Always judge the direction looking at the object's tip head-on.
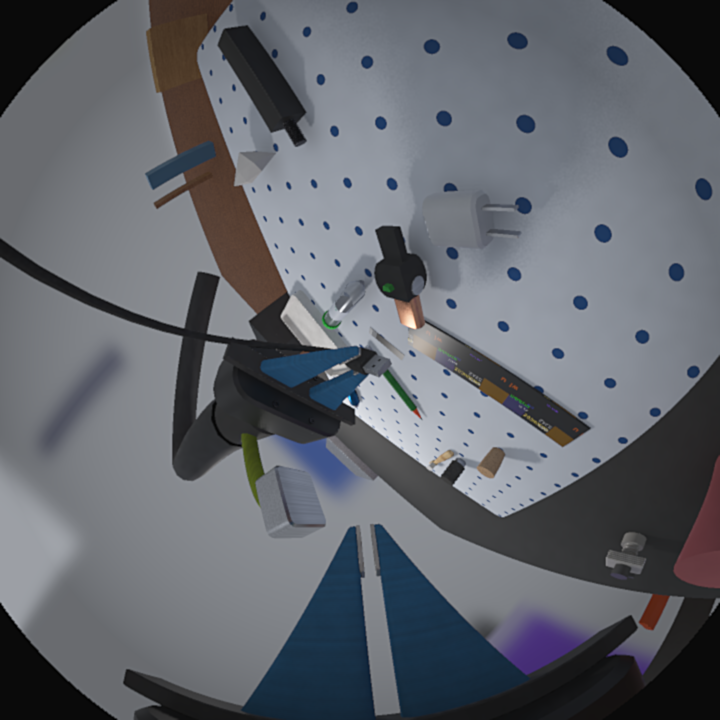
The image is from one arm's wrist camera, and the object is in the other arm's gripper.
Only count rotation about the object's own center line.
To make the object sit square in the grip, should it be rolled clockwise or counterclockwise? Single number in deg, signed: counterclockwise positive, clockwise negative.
+20

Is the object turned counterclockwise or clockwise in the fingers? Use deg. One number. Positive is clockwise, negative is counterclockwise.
+20
